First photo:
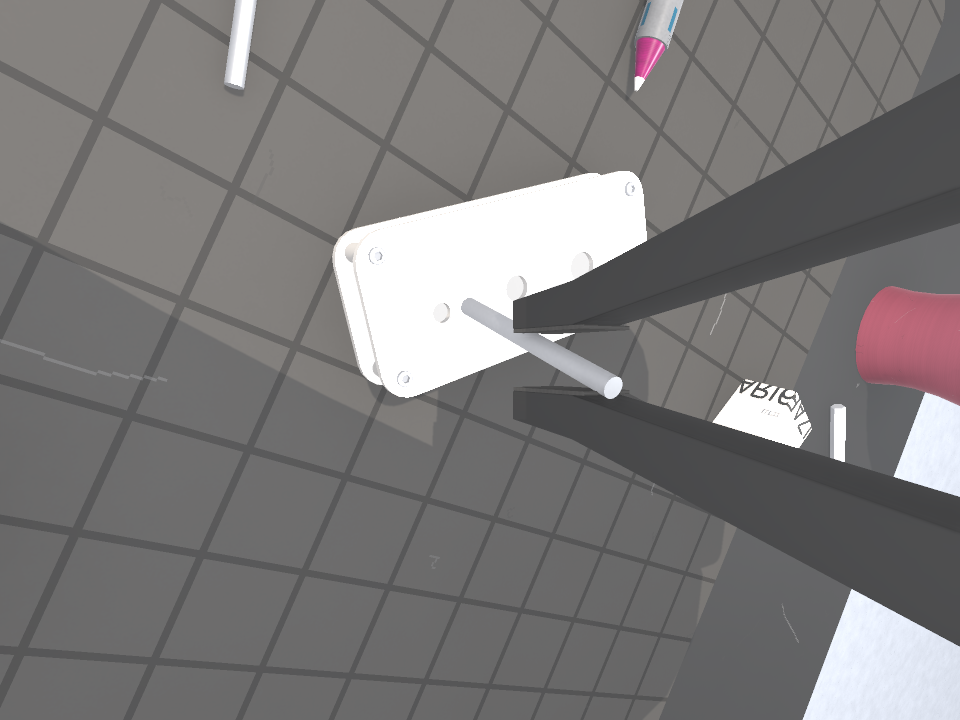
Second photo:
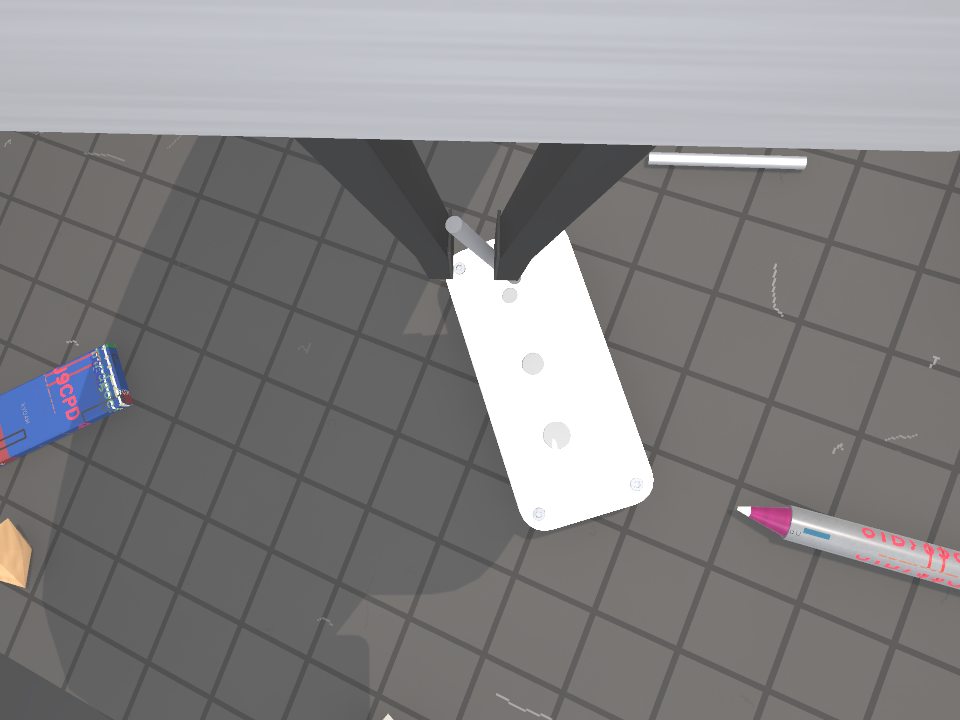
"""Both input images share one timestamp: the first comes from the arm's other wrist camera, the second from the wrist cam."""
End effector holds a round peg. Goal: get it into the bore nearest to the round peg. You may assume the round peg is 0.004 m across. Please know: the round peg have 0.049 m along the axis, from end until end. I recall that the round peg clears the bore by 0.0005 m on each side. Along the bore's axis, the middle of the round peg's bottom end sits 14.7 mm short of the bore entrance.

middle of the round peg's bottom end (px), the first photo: [468, 306]
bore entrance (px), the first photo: [442, 313]
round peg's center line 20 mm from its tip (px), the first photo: [517, 333]
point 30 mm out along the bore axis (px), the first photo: [512, 331]
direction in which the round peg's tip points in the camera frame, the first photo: [-0.51, -0.35, 0.79]
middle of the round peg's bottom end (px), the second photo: [514, 277]
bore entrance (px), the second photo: [509, 295]
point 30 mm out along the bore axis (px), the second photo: [495, 271]
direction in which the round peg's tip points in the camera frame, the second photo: [0.33, 0.12, 0.93]
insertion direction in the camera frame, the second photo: [0.18, 0.12, 0.98]
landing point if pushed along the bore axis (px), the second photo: [520, 289]
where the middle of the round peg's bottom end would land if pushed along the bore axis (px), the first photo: [437, 298]
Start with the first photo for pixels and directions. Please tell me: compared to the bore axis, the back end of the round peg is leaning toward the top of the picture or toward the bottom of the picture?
down
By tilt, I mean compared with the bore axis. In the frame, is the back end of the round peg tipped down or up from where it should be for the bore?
down
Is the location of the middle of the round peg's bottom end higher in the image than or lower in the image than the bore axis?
higher
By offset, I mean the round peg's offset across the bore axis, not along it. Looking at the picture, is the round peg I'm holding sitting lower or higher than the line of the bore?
higher
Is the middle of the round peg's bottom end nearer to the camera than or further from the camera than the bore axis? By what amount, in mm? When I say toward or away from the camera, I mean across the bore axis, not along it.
2.4 mm nearer
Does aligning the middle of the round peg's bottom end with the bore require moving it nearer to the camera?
no
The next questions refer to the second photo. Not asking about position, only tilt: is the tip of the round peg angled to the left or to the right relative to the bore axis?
right
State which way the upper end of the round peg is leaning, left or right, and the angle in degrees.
Left, 9 degrees
